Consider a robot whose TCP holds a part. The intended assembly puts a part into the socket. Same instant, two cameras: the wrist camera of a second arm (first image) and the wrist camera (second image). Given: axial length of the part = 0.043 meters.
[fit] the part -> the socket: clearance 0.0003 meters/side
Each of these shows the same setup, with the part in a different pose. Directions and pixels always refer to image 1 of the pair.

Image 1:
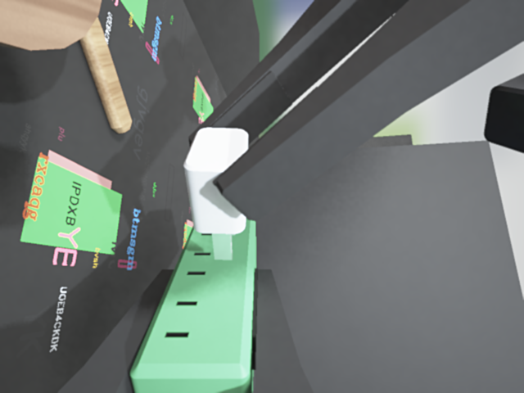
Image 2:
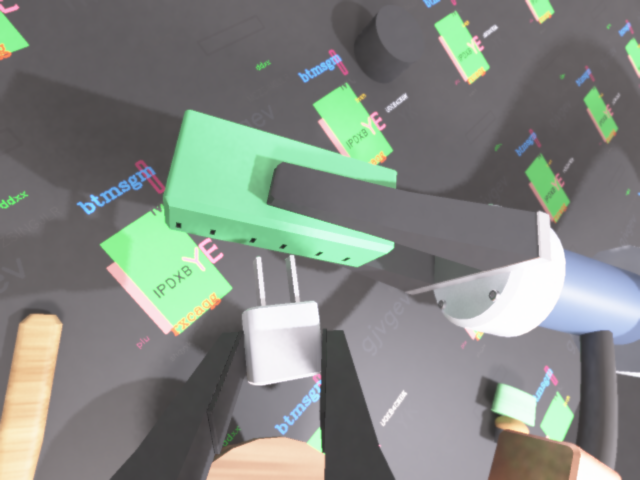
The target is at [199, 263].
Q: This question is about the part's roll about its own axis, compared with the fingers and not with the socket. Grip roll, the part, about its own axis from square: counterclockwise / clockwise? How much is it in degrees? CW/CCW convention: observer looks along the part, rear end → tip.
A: clockwise, 24.4°

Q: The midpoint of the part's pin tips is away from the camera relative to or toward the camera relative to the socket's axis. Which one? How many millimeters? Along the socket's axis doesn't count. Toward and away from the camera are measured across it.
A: toward, 2.7 mm

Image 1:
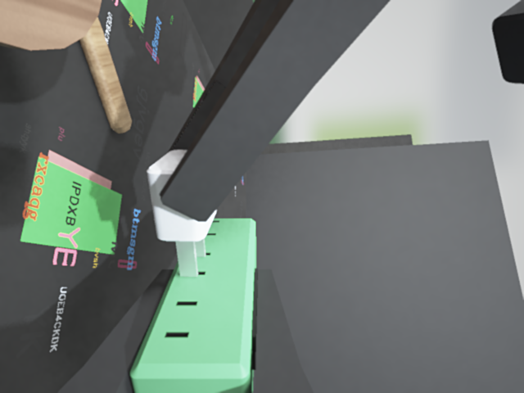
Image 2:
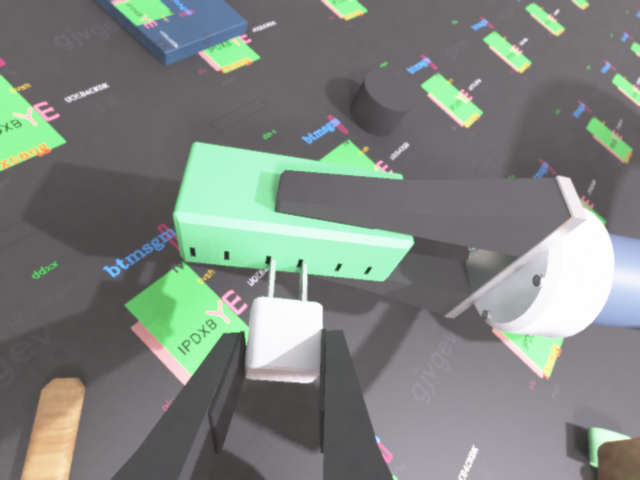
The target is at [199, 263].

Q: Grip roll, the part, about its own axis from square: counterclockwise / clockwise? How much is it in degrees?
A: clockwise, 18.3°

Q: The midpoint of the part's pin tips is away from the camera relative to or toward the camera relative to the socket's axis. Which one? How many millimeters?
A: toward, 1.4 mm

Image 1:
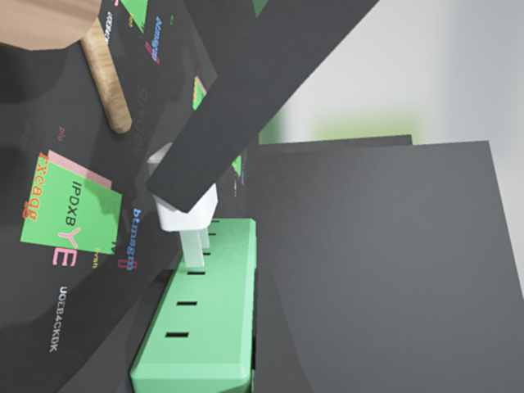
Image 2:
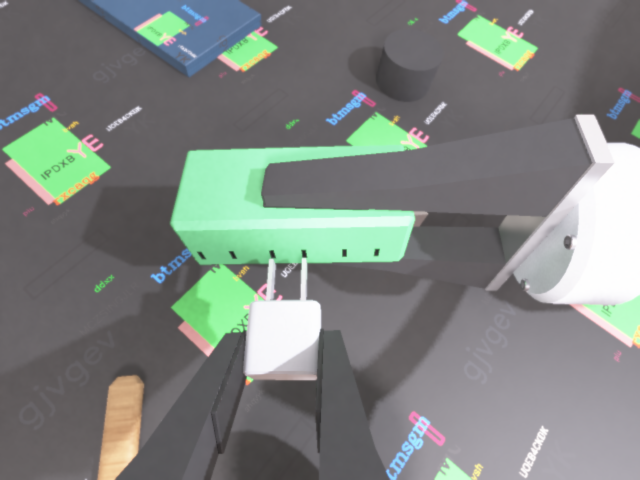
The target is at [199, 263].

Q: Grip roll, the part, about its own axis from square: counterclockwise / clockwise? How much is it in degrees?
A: clockwise, 0.7°

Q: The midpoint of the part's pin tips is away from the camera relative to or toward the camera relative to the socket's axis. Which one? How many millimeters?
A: toward, 0.2 mm

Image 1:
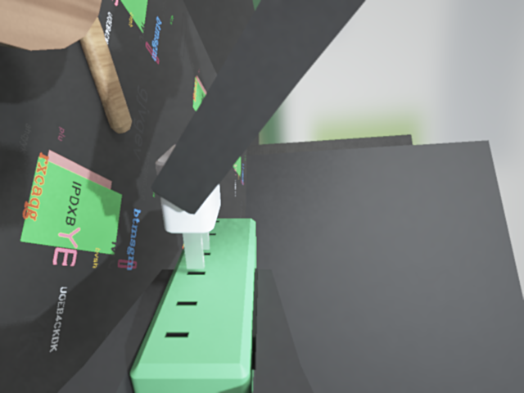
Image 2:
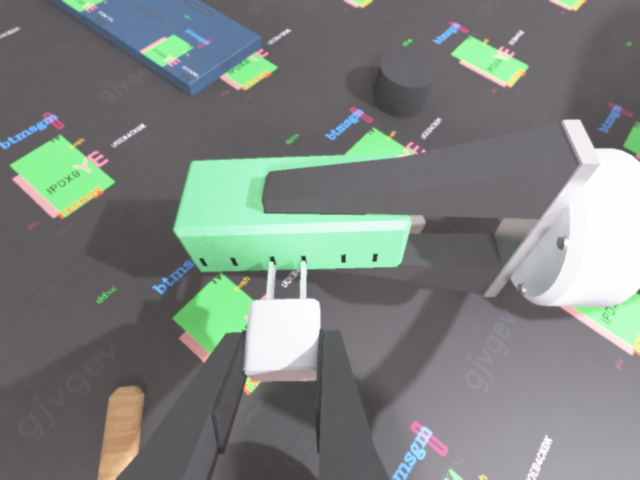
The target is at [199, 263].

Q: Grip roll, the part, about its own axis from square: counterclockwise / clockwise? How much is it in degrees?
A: 0.0°

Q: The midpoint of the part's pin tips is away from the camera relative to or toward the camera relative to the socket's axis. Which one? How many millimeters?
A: 0.0 mm
